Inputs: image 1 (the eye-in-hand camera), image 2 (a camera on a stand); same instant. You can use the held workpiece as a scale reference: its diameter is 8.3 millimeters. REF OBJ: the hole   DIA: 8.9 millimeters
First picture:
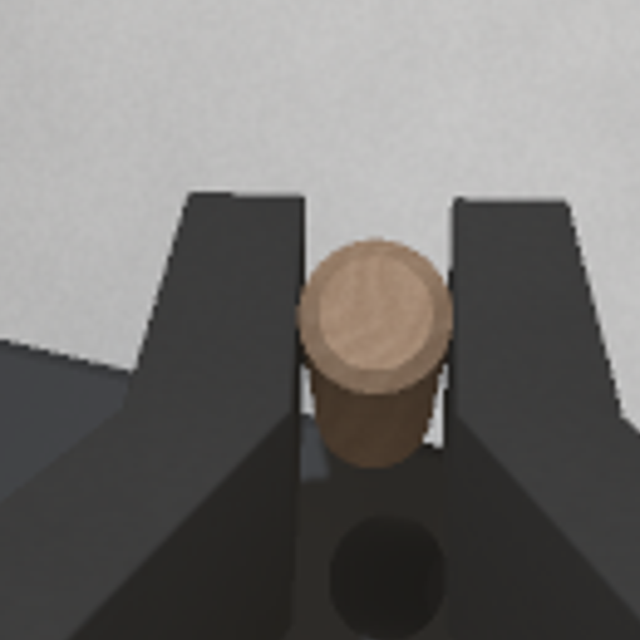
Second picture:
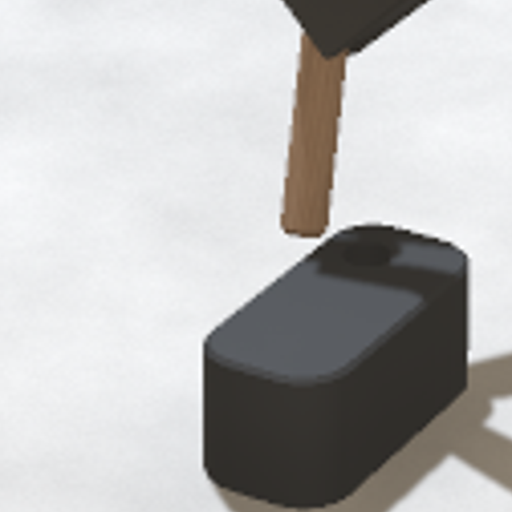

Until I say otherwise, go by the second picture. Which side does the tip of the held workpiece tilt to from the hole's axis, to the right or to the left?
Left
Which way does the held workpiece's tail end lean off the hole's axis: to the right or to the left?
Right
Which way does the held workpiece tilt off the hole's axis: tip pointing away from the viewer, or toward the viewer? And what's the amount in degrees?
21 deg toward
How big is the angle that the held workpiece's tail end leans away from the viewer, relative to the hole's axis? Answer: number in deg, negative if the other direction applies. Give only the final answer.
+21
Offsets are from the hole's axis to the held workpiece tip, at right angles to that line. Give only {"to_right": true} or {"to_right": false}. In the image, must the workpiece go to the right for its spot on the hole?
{"to_right": true}
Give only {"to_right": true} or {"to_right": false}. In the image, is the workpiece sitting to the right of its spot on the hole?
{"to_right": false}
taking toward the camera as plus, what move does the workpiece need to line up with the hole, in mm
+2.9 mm
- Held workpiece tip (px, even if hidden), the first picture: (373, 410)
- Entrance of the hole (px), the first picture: (387, 577)
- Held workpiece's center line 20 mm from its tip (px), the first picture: (374, 377)
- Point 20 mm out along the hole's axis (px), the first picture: (274, 560)
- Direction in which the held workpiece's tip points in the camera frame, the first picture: [-0.03, 0.21, 0.98]
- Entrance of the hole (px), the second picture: (367, 254)
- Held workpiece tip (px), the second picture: (303, 235)
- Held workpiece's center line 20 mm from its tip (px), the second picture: (315, 121)
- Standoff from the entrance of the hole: 0.23 cm
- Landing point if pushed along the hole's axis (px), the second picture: (303, 246)
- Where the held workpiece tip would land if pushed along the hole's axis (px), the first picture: (385, 413)
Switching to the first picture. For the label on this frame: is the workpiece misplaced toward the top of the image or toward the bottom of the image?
Top
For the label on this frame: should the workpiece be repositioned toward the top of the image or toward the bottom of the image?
Bottom
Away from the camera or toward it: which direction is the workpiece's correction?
Toward the camera.
